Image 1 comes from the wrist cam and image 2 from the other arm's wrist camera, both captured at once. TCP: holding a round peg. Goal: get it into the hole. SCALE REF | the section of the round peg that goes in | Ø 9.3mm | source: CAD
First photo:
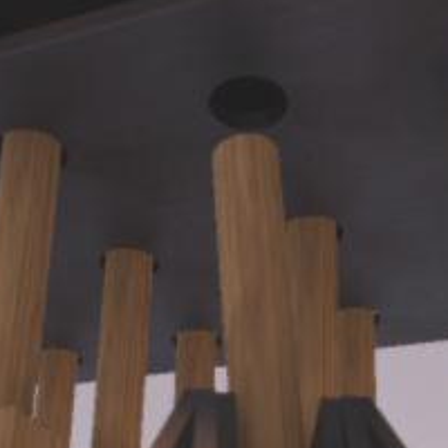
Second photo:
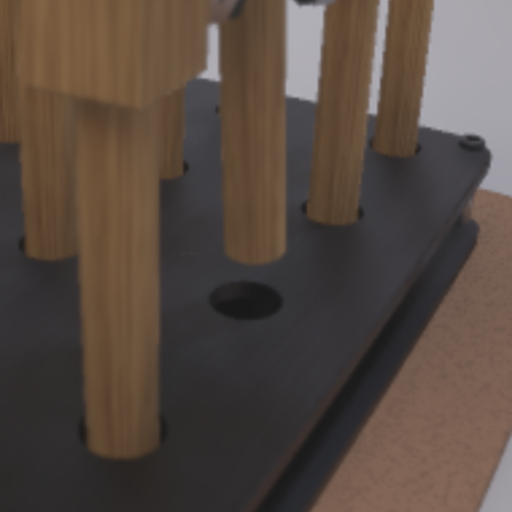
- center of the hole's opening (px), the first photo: (248,104)
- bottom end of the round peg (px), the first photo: (245,155)
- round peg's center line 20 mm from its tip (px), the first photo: (254,279)
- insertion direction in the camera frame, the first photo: [0.04, -0.95, 0.32]
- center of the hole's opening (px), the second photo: (245,300)
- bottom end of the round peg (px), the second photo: (255,247)
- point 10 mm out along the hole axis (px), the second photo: (249,243)
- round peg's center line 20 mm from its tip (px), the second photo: (253,127)
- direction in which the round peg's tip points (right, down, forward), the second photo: [0.01, 0.81, 0.58]
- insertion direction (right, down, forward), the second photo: [-0.05, 0.84, 0.53]
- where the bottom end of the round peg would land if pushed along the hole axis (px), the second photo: (251,302)
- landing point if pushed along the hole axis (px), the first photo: (246,99)
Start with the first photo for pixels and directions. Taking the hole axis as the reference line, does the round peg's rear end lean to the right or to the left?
right
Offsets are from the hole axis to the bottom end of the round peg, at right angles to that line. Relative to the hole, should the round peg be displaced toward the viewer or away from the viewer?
Away from the viewer
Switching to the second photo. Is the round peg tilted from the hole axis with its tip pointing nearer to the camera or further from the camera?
further
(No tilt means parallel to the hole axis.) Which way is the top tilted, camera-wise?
Toward the camera.
